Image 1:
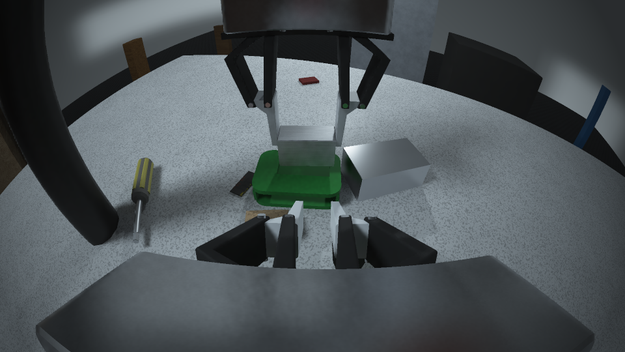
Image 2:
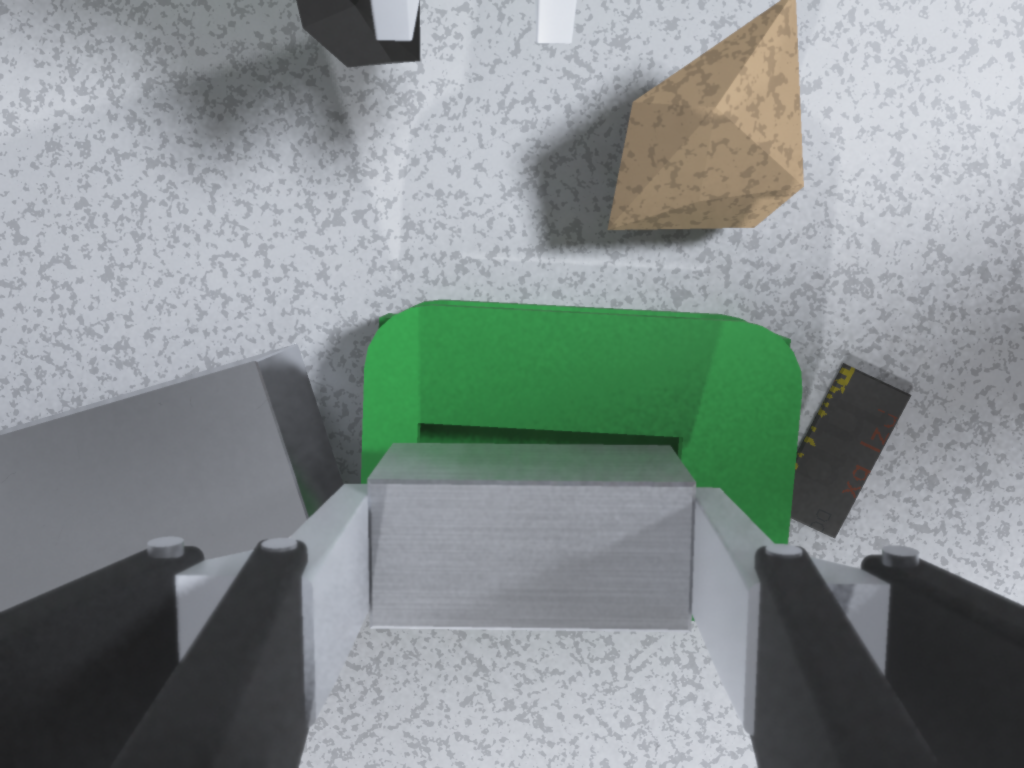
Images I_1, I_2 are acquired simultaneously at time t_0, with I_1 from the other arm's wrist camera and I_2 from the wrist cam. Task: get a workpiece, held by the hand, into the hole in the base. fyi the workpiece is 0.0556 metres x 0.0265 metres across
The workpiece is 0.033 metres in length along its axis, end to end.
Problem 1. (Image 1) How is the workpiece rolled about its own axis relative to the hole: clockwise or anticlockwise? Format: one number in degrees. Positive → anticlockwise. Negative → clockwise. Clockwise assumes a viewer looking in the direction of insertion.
3
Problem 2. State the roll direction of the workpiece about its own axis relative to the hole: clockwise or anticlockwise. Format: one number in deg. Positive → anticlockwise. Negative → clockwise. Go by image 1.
3
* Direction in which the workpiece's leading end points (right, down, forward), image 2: [0.02, -0.14, 0.99]
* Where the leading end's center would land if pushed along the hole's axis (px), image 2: [530, 492]
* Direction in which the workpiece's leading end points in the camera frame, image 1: [-0.01, 0.71, 0.70]
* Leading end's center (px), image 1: [307, 158]
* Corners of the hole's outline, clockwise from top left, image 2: [417, 422], [683, 437], [673, 562], [413, 547]
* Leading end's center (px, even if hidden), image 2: [530, 507]
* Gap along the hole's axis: 12 mm
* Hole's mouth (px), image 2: [546, 492]
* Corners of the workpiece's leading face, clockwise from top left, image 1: [282, 150], [331, 151], [333, 166], [280, 165]
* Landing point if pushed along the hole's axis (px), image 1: [307, 166]
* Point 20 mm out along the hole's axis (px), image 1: [303, 152]
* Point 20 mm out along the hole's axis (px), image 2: [547, 518]
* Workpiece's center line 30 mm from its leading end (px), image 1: [306, 134]
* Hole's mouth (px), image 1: [304, 166]
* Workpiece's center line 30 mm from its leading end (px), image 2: [530, 552]
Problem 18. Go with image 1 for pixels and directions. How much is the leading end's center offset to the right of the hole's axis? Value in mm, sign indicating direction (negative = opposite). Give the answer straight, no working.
3
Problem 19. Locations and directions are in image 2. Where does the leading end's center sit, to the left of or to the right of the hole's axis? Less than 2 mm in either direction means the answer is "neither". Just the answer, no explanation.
Left
